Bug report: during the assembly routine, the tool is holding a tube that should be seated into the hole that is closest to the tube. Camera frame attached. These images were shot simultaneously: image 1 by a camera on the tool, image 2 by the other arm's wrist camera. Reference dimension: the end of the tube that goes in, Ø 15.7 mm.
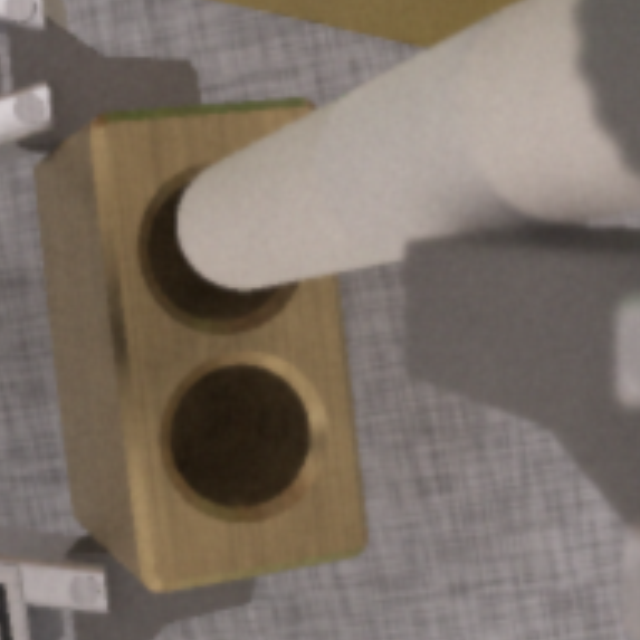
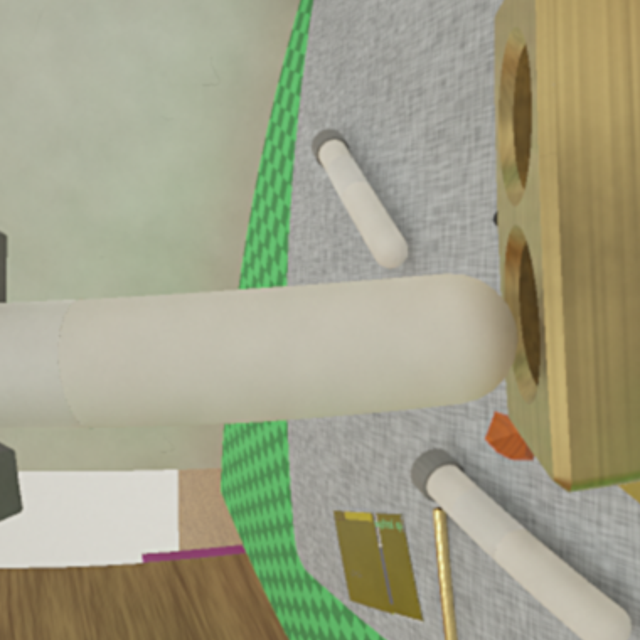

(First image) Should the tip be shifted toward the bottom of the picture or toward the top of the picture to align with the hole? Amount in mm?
2.2 mm down

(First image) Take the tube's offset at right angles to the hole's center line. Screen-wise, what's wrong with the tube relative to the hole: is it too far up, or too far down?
It's too far up on the screen.

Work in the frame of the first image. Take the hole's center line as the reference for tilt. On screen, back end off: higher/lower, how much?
Higher, 2°

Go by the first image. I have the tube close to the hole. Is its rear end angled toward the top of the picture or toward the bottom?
Top

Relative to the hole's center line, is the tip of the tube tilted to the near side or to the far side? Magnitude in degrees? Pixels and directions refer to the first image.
1° to the near side

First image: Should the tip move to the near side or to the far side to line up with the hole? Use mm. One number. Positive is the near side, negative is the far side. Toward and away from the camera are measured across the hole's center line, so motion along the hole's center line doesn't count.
+0.5
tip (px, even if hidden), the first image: [225, 229]
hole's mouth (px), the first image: [223, 247]
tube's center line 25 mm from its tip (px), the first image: [290, 206]
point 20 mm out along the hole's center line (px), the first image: [271, 240]
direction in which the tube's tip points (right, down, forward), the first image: [-0.30, 0.21, 0.93]
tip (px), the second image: [515, 332]
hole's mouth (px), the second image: [520, 314]
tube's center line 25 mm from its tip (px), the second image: [309, 351]
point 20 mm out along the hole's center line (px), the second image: [353, 323]
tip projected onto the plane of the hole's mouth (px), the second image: [520, 331]
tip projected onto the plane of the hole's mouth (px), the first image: [223, 230]
